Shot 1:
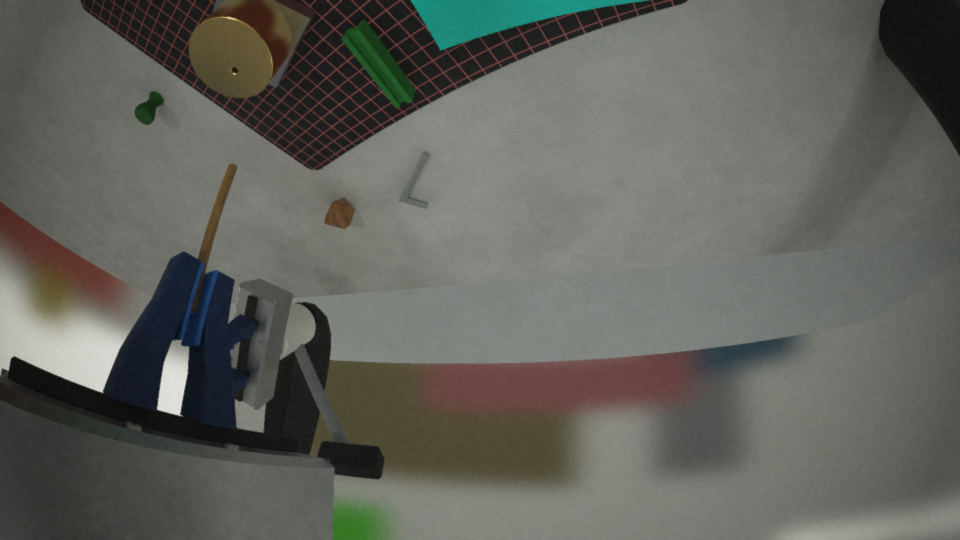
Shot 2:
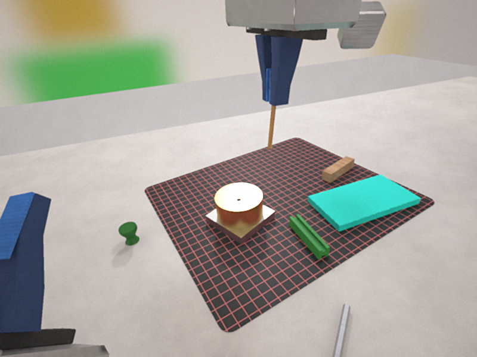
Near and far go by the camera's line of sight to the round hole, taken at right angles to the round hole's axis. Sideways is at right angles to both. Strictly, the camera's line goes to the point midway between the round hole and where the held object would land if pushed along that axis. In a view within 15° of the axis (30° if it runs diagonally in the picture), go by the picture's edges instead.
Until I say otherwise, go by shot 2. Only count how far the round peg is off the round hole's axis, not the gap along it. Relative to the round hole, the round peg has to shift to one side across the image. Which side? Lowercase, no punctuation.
left

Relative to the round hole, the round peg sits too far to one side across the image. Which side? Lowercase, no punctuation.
right

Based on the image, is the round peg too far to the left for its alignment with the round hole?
No

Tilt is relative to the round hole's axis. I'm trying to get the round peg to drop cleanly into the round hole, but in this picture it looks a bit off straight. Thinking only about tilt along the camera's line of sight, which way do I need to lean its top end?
Away from the camera

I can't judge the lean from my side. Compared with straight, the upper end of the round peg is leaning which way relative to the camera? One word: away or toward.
toward

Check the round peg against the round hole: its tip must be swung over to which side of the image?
Right

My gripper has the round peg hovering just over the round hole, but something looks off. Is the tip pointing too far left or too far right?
Too far left.

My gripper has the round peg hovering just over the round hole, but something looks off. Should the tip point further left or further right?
Further right.

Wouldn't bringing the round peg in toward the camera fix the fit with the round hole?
No
